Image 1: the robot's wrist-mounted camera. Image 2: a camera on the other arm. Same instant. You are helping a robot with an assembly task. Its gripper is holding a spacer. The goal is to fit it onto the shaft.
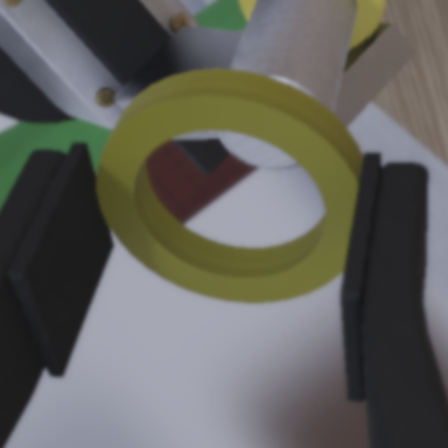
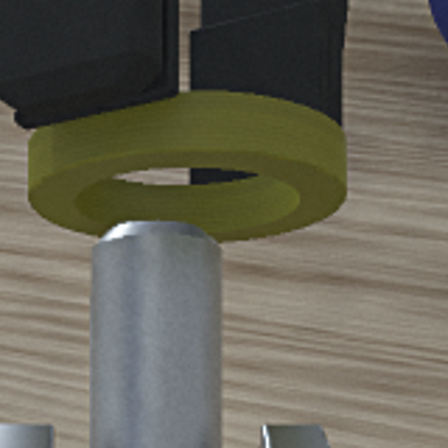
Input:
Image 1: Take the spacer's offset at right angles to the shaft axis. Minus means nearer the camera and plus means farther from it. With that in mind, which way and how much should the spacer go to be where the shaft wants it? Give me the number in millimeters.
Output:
-7.4 mm
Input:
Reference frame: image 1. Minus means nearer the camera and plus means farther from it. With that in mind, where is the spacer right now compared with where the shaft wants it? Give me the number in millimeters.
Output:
+7.4 mm
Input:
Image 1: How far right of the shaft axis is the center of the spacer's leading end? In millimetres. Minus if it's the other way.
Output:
-2.0
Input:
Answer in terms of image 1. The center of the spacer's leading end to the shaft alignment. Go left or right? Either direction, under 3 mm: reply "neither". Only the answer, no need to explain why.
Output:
neither
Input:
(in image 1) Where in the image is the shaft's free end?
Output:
[268, 134]
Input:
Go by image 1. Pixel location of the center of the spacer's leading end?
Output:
[237, 178]
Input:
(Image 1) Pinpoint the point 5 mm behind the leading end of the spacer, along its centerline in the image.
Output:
[229, 204]
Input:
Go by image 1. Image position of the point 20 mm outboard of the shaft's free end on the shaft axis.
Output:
[235, 244]
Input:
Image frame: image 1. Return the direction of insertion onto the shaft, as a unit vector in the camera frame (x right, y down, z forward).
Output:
[0.09, -0.71, 0.70]
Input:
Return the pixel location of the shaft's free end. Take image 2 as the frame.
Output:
[156, 233]
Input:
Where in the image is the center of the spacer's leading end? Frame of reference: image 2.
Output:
[186, 203]
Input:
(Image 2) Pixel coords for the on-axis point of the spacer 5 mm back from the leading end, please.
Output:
[186, 158]
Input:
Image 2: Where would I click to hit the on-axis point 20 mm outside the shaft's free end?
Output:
[156, 62]
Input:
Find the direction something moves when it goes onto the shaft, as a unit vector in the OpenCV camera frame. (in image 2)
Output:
[0.00, 1.00, -0.06]
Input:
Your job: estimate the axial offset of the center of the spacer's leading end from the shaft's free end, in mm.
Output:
1.4 mm
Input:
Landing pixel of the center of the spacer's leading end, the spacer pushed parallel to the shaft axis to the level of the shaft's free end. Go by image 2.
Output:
[186, 216]
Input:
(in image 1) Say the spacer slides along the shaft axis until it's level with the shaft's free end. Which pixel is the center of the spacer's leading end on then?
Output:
[239, 171]
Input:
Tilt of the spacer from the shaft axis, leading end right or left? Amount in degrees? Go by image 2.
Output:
0 degrees
